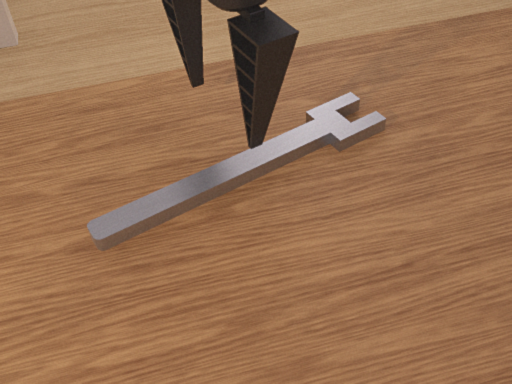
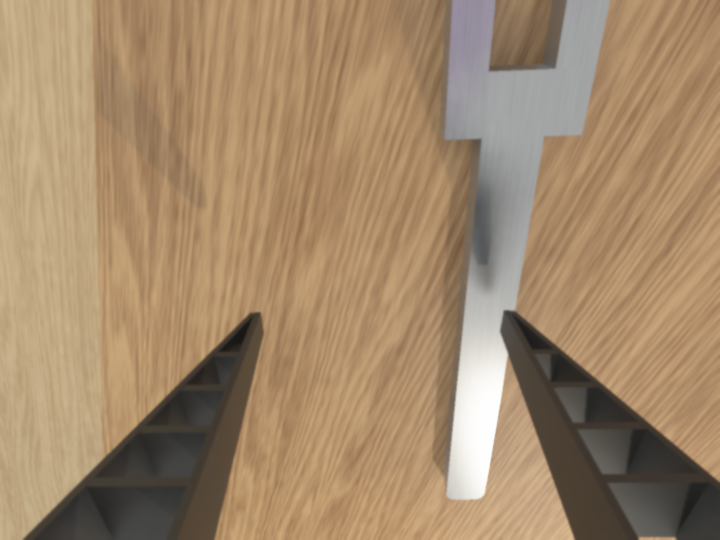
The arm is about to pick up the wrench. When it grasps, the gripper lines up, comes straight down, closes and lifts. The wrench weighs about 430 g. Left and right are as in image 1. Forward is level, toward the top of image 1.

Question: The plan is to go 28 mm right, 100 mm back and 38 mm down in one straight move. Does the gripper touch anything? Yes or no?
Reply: Yes
